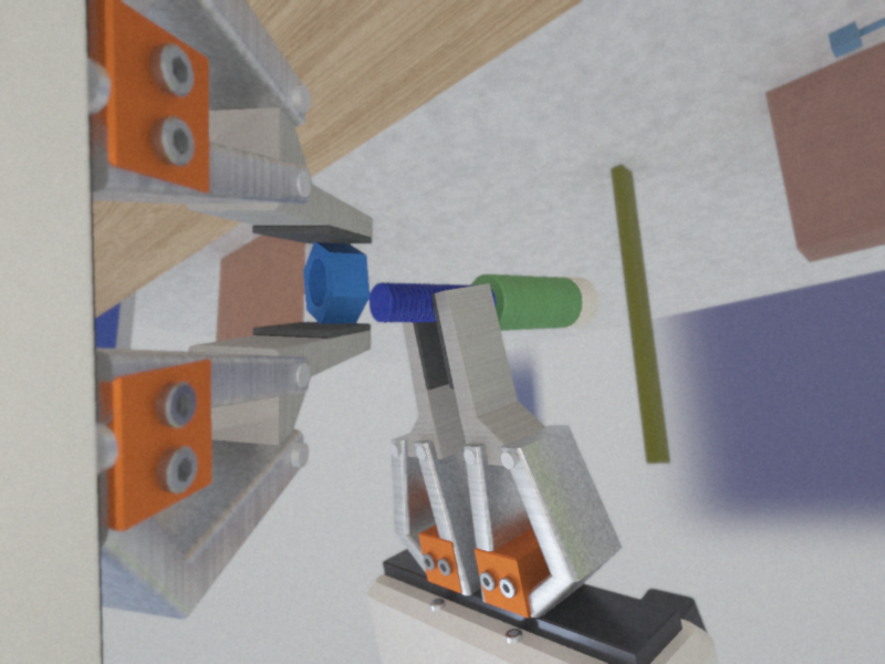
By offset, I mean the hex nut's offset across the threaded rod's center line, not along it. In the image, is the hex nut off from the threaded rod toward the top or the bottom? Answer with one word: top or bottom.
top
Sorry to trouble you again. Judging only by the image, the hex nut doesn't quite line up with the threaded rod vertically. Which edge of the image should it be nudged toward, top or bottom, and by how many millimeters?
Bottom, 5 mm
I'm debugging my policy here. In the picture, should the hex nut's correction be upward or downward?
Downward
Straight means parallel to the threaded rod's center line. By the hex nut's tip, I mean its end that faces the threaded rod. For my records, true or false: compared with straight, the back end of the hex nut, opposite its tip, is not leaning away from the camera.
False
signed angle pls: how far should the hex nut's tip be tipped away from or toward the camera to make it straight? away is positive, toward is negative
+6°
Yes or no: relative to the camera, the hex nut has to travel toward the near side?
No
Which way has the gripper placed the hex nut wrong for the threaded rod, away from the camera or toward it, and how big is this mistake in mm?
Toward the camera, 4 mm.
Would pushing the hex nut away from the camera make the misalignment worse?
No
